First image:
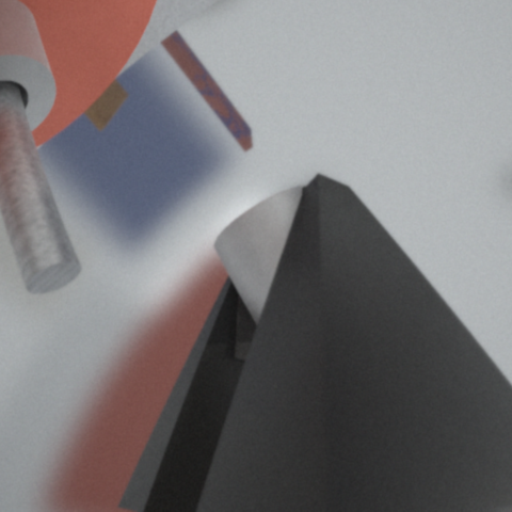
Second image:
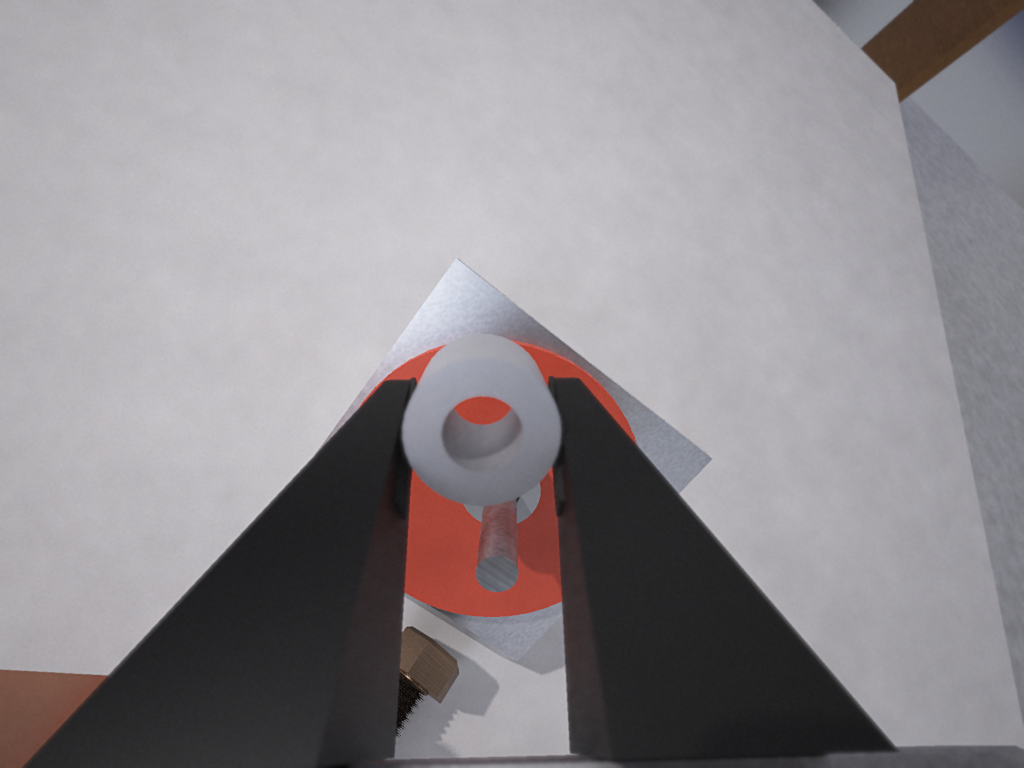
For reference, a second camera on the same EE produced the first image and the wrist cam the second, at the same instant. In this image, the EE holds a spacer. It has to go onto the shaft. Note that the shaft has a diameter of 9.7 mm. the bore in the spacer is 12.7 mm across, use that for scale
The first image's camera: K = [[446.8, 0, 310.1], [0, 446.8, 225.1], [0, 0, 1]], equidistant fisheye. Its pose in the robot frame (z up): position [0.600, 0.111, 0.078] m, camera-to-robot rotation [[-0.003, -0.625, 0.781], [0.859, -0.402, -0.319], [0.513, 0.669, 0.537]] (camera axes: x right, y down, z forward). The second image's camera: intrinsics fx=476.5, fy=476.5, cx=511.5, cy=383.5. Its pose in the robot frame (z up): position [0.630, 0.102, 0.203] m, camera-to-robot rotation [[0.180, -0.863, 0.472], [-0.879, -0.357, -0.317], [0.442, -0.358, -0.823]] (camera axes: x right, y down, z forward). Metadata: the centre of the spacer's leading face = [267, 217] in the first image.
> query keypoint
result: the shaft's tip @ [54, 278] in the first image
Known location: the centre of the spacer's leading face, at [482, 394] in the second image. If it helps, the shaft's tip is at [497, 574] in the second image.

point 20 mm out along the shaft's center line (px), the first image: [108, 395]
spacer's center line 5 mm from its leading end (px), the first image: [279, 238]
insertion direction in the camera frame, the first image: [-0.54, -0.81, 0.23]
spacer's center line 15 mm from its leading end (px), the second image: [482, 420]
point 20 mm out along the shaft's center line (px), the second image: [494, 643]
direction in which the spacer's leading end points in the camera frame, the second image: [-0.06, -0.27, 0.96]
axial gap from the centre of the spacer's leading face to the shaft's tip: 0.20 cm
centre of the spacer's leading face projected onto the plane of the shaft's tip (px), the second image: [483, 392]
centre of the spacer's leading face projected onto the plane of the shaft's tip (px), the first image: [262, 209]

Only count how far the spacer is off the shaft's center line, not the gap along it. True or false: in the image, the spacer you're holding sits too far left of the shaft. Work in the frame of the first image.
False

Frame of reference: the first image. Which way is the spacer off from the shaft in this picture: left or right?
right

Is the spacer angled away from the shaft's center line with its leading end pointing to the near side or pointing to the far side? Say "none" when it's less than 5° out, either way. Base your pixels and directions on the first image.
none

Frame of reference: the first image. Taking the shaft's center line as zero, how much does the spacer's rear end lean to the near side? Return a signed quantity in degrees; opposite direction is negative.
-3

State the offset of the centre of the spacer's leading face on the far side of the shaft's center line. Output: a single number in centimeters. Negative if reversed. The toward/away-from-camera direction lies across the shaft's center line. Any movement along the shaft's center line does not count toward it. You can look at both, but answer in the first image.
1.98

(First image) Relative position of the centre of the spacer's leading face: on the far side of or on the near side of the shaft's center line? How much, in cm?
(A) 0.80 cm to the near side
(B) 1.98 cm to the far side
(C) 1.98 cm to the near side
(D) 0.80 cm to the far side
B
